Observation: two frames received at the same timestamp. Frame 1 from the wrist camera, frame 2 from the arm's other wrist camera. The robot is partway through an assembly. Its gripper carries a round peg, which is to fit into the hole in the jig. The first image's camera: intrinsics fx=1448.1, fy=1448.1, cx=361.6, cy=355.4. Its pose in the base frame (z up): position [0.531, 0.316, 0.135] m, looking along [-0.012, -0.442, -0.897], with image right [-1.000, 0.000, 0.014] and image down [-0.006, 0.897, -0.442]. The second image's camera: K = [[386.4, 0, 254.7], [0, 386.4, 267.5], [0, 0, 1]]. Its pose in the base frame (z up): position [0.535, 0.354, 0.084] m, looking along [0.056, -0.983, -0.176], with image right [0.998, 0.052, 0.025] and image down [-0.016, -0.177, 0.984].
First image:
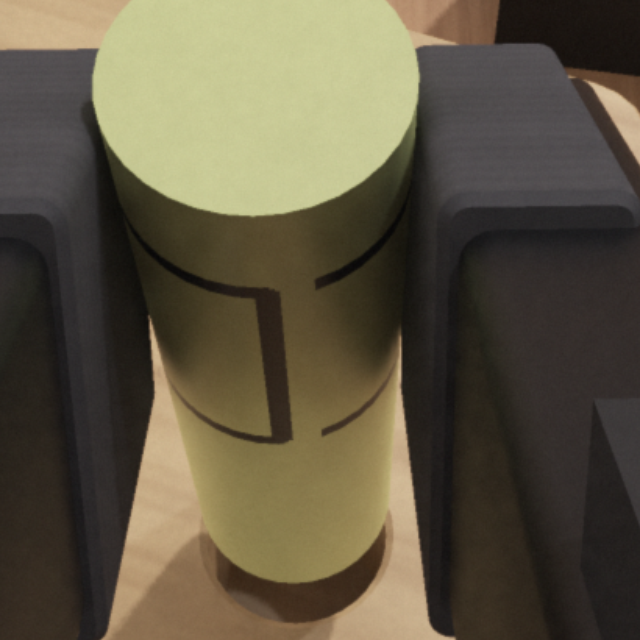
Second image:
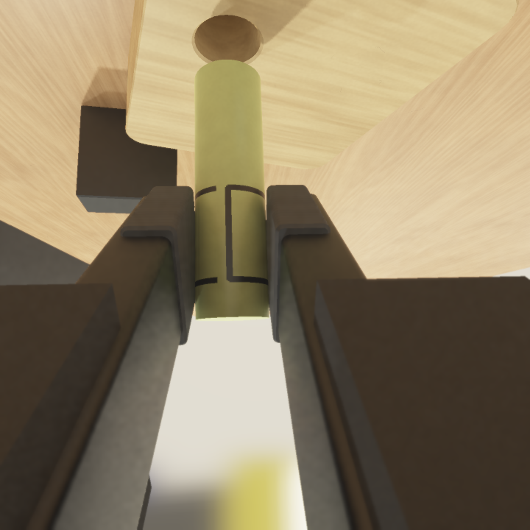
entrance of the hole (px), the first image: [296, 533]

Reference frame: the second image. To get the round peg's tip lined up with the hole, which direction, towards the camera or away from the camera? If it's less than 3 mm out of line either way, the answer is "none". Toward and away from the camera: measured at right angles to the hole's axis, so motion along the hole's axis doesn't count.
none
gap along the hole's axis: 10 mm
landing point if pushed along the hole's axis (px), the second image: [227, 44]
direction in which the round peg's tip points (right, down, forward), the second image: [-0.03, -0.98, 0.18]
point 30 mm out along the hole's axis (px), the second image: [229, 165]
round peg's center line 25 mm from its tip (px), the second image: [229, 186]
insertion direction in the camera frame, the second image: [-0.03, -0.98, 0.18]
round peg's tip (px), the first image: [294, 491]
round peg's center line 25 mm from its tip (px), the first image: [281, 350]
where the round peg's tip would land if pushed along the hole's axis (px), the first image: [298, 533]
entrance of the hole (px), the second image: [227, 44]
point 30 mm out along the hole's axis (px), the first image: [284, 384]

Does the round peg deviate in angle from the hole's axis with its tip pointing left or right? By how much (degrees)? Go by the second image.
0 degrees

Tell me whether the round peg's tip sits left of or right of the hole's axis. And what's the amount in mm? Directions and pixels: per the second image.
0 mm
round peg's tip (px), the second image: [227, 82]
